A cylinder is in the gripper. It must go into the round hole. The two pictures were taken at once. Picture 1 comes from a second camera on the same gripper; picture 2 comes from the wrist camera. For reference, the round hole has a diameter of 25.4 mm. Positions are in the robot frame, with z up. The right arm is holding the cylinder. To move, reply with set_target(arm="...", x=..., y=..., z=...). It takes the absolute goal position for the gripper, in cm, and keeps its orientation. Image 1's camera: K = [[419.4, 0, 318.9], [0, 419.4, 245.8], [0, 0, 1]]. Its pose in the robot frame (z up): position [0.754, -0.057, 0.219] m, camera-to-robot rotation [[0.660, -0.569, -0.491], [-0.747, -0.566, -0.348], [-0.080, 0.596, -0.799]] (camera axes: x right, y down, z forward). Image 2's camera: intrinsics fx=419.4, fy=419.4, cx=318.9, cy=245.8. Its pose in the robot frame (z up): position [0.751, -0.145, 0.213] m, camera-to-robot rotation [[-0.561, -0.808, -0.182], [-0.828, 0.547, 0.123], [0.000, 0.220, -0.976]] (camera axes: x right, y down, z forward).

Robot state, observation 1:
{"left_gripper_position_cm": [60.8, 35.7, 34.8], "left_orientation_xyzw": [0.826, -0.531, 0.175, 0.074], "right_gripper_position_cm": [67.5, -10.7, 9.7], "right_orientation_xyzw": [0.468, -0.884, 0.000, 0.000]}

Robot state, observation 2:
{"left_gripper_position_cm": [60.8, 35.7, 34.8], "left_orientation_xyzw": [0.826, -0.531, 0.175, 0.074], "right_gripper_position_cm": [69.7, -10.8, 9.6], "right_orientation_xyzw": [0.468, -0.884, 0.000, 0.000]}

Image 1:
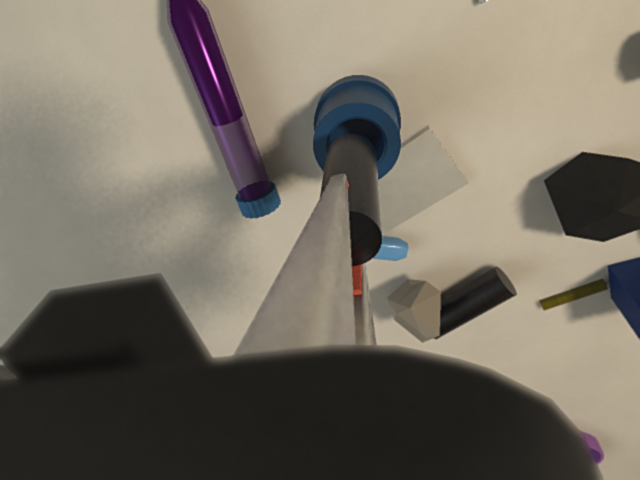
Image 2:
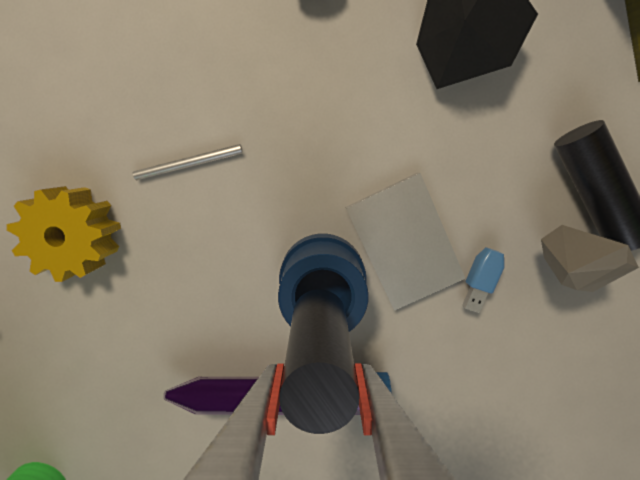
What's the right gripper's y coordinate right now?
-10.8
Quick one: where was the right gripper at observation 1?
[67.5, -10.7, 9.7]
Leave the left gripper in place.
set_target(arm="left", x=60.8, y=35.7, z=34.8)
